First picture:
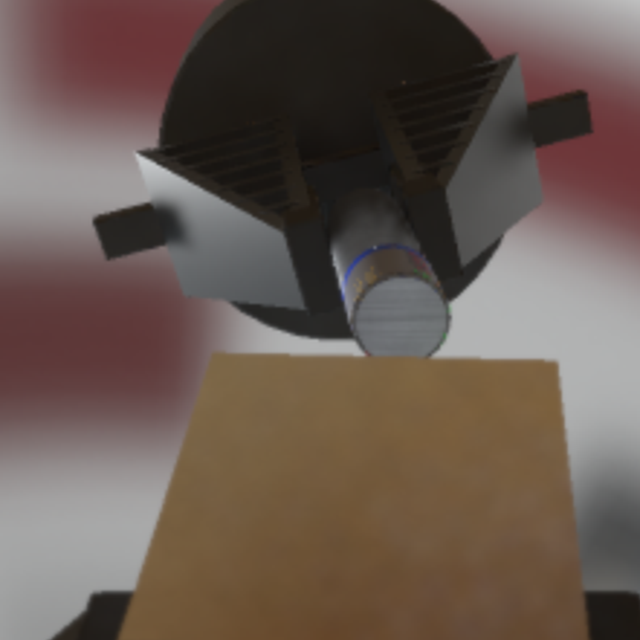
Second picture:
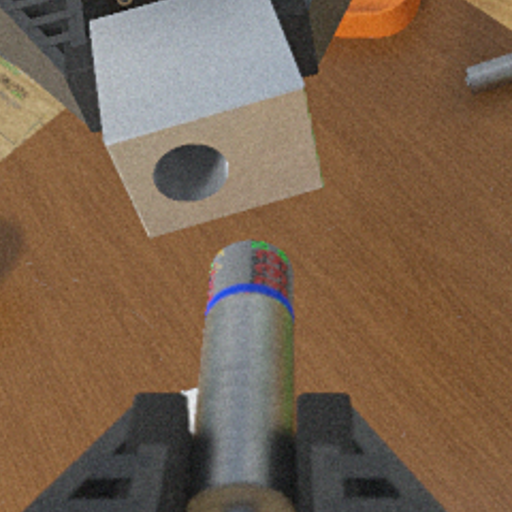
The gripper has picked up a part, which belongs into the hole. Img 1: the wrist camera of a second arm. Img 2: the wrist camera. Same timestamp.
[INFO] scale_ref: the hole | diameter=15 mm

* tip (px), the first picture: x=401, y=321
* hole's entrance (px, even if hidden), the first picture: x=334, y=451
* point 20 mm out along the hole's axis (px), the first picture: x=349, y=356
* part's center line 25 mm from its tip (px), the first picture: x=381, y=268
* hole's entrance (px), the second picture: x=191, y=173
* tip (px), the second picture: x=252, y=272
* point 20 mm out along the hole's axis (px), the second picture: x=207, y=246
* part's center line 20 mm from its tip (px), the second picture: x=248, y=352
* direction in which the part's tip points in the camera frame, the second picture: [-0.02, -0.62, 0.78]
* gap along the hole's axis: 29 mm
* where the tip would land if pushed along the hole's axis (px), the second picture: x=223, y=164
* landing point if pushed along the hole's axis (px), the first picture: x=389, y=452
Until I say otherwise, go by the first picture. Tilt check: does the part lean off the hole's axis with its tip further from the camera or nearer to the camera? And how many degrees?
14° nearer
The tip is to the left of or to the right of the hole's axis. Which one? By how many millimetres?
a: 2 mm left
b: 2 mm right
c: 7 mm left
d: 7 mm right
d
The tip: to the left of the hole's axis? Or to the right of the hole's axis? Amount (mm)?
7 mm right
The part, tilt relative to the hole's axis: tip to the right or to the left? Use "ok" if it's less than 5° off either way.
right
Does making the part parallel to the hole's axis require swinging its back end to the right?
yes
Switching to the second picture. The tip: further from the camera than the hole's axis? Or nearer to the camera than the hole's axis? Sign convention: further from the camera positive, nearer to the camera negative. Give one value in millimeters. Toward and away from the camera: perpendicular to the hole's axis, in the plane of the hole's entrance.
-1
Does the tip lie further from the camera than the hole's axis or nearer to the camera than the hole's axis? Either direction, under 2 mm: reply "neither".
neither
